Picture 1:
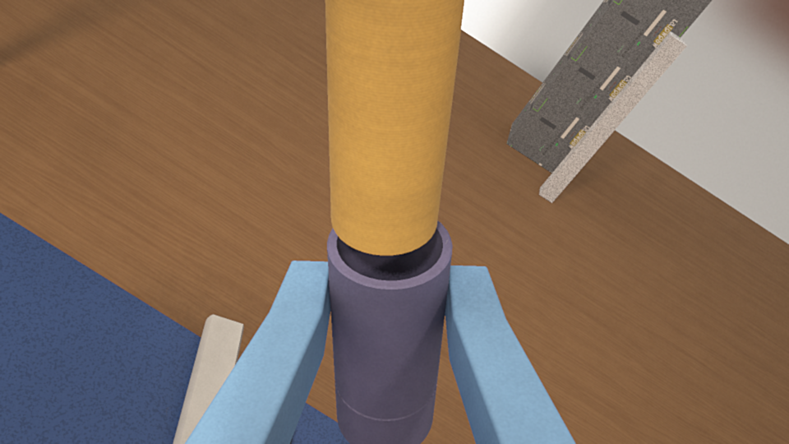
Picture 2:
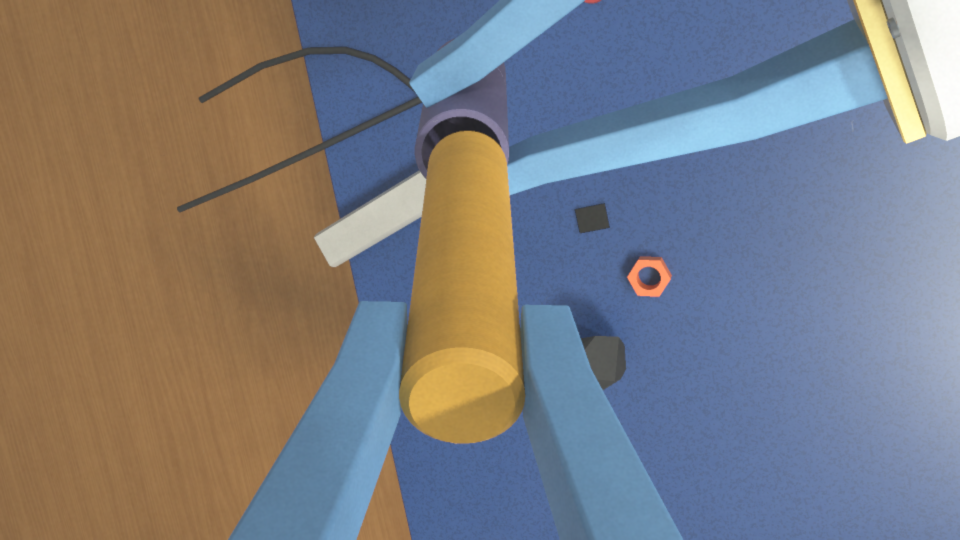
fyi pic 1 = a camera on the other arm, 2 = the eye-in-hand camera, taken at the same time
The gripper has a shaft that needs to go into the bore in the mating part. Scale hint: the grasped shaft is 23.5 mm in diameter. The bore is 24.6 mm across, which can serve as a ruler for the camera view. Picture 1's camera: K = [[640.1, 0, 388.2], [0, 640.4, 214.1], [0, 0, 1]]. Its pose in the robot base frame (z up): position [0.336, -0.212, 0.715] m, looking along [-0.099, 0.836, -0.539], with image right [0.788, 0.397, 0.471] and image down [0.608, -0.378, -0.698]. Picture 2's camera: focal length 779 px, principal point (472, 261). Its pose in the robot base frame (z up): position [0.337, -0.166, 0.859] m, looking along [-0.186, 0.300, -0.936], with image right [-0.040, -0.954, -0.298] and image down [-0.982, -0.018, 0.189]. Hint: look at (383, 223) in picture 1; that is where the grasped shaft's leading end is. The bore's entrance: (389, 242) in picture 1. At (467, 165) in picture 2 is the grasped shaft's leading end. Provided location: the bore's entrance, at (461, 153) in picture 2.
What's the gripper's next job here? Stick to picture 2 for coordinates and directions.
Swing the shaft's rear end 2° farther from the camera, pivoting on its tip. Move the shaft 2.0 mm left. Then slide it straight in.
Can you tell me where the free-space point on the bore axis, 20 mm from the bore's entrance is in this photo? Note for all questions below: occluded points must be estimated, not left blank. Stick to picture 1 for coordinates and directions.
(391, 172)
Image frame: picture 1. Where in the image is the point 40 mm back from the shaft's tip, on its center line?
(391, 61)
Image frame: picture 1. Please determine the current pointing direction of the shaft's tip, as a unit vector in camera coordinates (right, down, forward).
[-0.04, 0.74, 0.67]
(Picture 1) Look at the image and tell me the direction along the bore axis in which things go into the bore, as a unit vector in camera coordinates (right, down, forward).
[-0.02, 0.77, 0.64]
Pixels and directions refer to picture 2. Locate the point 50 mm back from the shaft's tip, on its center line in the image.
(465, 250)
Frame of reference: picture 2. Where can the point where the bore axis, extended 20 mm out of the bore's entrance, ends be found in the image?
(459, 184)
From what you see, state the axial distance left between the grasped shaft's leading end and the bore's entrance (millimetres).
6.9 mm
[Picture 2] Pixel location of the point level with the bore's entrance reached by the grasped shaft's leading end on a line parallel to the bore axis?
(468, 155)
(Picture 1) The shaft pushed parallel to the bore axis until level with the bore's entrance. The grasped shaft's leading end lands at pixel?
(383, 246)
